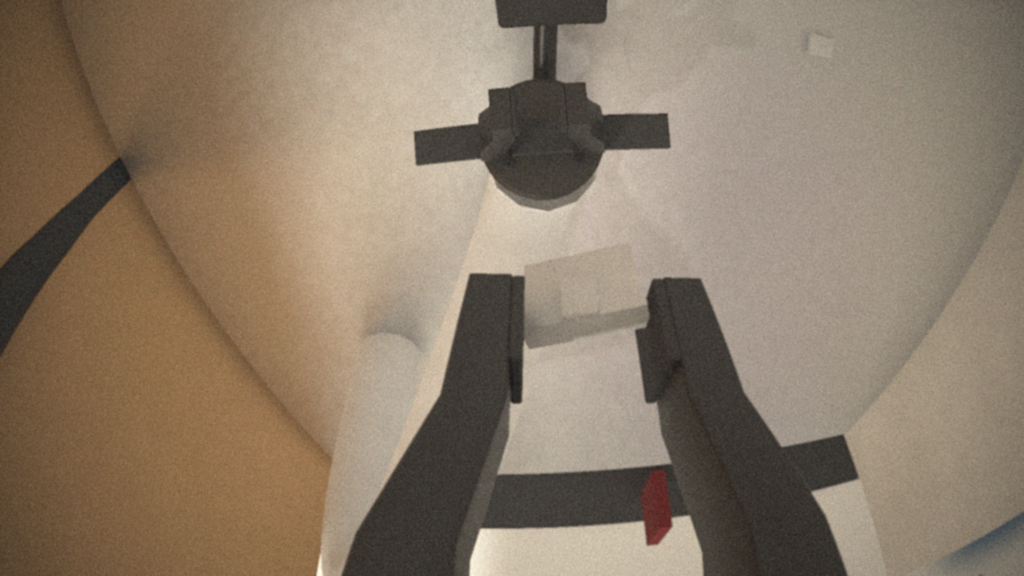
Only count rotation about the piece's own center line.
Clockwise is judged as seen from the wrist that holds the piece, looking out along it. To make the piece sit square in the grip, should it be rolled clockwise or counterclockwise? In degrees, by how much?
Clockwise, 19°
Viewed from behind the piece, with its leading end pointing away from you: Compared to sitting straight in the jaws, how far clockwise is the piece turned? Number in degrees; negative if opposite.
-19
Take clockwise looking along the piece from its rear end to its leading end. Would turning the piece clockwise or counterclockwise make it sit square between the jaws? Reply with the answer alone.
Clockwise
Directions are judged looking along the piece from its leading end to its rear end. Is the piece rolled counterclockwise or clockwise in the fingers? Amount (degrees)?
Clockwise, 19°
